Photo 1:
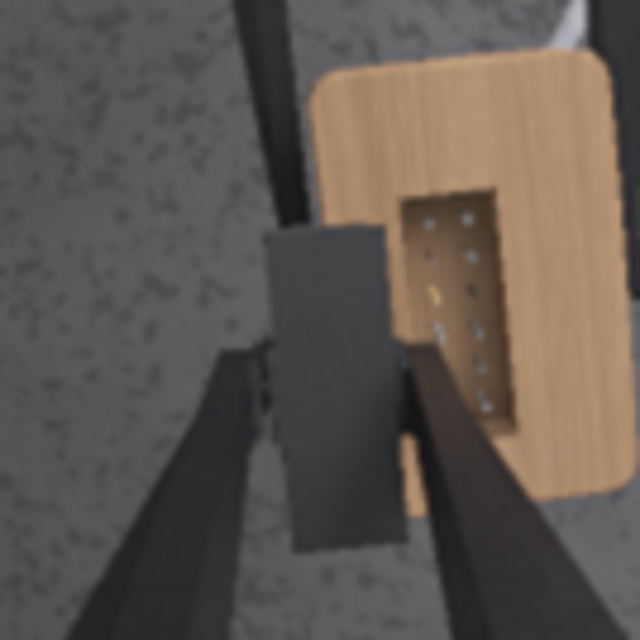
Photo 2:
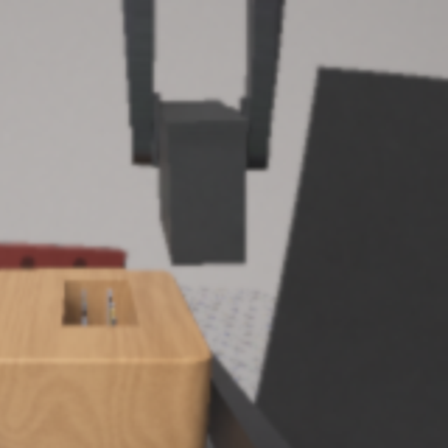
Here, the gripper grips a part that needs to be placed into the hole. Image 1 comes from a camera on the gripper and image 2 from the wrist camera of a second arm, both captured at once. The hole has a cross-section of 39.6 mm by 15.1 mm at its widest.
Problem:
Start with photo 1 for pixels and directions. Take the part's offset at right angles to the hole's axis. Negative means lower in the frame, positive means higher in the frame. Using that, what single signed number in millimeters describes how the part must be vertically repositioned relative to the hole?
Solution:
+3 mm
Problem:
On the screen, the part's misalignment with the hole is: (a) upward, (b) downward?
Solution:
(b) downward
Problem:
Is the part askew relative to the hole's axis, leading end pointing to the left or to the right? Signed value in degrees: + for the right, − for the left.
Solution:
-3
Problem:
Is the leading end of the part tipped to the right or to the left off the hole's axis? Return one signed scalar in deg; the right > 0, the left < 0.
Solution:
-3
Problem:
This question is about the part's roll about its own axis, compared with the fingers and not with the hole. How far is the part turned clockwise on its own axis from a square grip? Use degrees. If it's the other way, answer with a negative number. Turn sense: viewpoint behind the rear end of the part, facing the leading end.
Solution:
-2
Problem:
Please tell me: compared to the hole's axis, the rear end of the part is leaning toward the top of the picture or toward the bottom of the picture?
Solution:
up
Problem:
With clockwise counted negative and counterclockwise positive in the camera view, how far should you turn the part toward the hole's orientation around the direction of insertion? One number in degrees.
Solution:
+2°
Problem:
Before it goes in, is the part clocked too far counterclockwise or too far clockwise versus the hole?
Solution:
clockwise
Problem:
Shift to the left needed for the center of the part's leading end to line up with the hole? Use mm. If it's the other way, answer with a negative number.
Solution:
-21
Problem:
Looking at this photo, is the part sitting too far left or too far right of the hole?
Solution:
It's sitting too far left.
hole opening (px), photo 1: [459, 319]
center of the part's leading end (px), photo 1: [324, 360]
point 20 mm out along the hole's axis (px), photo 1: [476, 348]
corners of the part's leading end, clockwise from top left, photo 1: [262, 230], [363, 221], [384, 487], [285, 496]
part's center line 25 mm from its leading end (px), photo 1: [337, 388]
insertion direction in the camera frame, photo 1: [-0.02, -0.19, 0.98]
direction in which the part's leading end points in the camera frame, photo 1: [-0.07, -0.10, 0.99]
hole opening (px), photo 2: [98, 300]
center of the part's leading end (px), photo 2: [198, 238]
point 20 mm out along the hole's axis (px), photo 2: [99, 208]
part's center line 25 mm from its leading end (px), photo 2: [196, 123]
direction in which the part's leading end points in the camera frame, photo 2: [0.06, 0.92, 0.38]
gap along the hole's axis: 13 mm
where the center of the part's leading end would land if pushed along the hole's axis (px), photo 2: [196, 299]
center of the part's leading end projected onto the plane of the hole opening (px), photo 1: [322, 340]
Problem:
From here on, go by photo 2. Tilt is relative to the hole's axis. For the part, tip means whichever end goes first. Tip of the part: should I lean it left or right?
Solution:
Left.
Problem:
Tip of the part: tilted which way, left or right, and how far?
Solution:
3° to the right
